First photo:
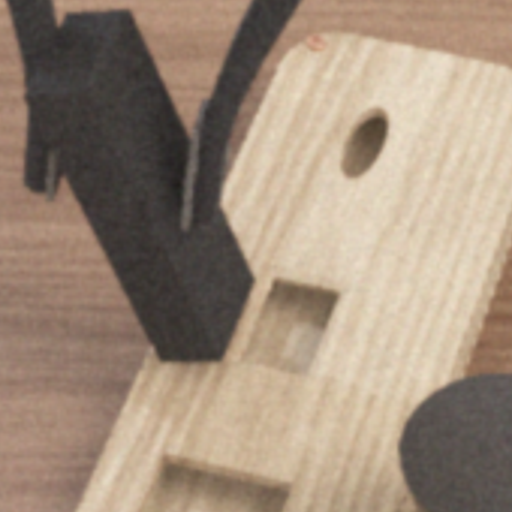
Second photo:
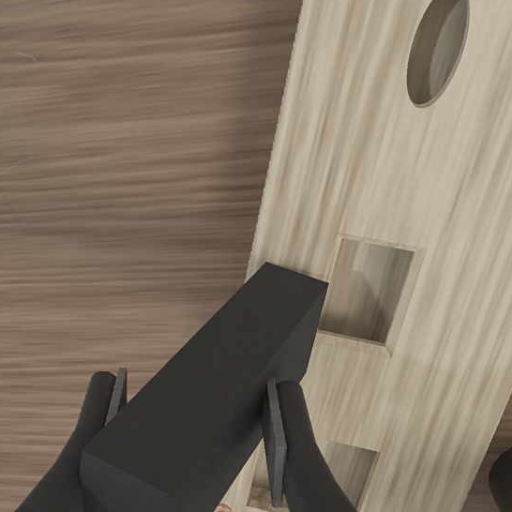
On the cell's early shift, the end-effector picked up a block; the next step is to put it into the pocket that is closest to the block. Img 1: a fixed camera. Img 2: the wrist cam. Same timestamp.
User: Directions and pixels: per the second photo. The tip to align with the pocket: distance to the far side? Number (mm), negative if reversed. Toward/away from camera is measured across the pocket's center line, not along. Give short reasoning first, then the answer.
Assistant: The second photo: tip at (288, 315), pocket at (364, 297)
The first photo: tip at (210, 324), pocket at (289, 321)
Let g be the gap along the axis, d the offset away from the second photo's camera, and s the offset to the right in the second photo
s ≈ -14.4 mm
In the second photo it looks 2.5 mm out along the axis: 0.49 g + 0.87 d + 0.08 s = 2.5
In the first photo it looks -0.1 mm out along the axis: 0.66 g - 0.75 d - 0.08 s = -0.1
Solving: g = 1.8 mm, d = 3.2 mm
Answer: -3.2
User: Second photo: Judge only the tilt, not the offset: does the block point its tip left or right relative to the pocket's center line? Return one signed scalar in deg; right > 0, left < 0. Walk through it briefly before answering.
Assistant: Tip at (288, 315)
50 mm back along its center line: (173, 459)
If it were straight, that would be at (276, 497)
The difference has a component of 103.9 px left
At about 6.95 px/mm, that's 103.9 / 6.95 = 14.9 mm
Its tail end leans asin(14.9 / 50) = 17° that way, so its tip points right
Answer: 17
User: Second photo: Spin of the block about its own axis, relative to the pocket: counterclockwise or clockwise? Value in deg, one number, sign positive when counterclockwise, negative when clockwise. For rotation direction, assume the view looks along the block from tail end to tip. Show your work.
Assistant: Across its tip, its midline runs from (263, 306) to (314, 325)
Matched to the pocket, that would run from (263, 306) to (314, 325)
So it's rolled about 0°
Answer: 0
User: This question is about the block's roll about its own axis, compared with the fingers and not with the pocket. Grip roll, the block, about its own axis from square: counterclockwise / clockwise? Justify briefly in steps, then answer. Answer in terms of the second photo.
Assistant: Across its tip, its midline runs from (263, 306) to (314, 325)
Square in the fingers, that would run from (262, 309) to (314, 322)
So it's rolled about 7° clockwise
Answer: Clockwise
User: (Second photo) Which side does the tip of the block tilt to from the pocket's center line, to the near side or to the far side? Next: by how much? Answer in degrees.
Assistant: Far side, 4 degrees
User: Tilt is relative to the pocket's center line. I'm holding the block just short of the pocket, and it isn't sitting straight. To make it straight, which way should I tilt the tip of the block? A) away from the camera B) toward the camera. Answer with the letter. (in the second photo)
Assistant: B
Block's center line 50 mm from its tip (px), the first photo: (112, 124)
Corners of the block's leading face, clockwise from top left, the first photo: (201, 288), (251, 287), (220, 362), (168, 362)
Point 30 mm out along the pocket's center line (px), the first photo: (285, 210)
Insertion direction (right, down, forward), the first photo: [-0.01, 0.60, 0.80]
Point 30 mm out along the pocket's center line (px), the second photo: (374, 389)
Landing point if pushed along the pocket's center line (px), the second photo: (288, 311)
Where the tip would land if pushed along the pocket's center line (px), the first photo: (211, 331)
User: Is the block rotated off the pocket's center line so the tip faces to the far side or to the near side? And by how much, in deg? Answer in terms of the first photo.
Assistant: Near side, 7 degrees
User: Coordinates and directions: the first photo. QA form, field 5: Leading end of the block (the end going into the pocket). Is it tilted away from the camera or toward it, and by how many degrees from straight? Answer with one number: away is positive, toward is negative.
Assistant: -7°
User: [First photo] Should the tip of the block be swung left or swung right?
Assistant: It should be swung left.
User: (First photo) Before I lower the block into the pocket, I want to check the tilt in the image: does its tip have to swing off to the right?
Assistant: No
